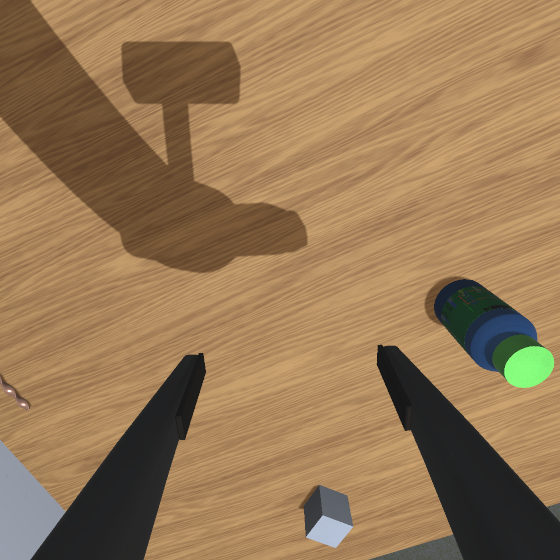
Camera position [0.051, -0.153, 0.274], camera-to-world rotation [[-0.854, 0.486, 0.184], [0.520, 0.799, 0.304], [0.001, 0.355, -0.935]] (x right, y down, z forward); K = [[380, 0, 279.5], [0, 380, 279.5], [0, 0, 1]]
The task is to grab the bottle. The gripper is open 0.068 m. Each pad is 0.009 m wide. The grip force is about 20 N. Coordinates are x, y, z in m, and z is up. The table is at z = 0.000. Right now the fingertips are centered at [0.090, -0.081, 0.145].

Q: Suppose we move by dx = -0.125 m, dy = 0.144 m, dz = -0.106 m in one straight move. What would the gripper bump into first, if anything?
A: The bottle
